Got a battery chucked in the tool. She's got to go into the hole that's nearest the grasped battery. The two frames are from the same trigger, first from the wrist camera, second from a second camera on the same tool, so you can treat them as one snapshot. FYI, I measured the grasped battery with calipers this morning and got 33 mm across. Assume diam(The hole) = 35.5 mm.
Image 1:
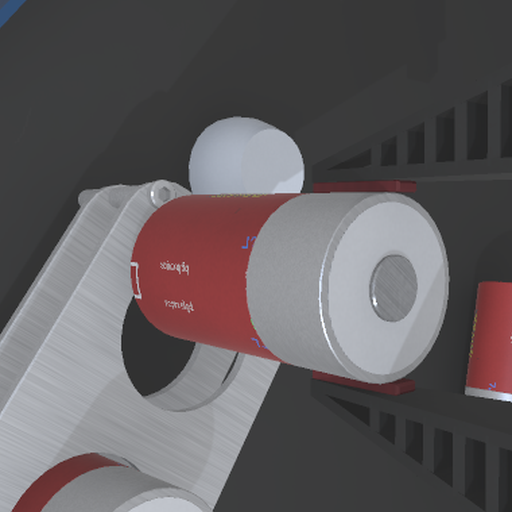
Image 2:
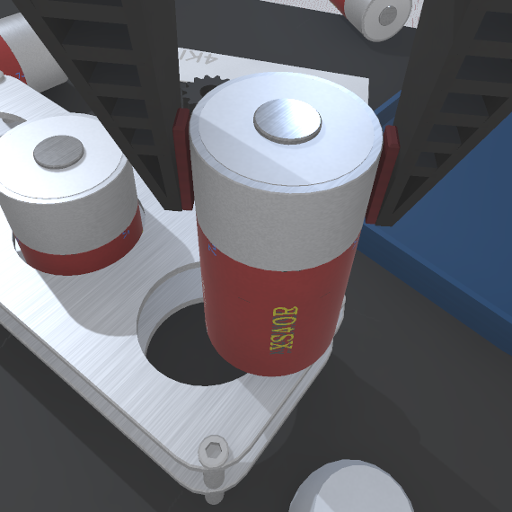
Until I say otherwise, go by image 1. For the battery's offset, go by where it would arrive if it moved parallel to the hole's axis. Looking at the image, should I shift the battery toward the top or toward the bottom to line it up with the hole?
Shift it toward the bottom of the image.

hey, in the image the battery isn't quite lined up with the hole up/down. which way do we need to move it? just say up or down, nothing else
down

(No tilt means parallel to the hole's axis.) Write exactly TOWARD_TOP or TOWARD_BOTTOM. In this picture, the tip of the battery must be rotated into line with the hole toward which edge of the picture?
TOWARD_BOTTOM

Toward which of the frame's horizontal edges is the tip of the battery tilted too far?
Toward the top edge

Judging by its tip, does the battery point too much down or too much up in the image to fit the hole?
up

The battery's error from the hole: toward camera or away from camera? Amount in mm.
Toward camera, 3 mm.
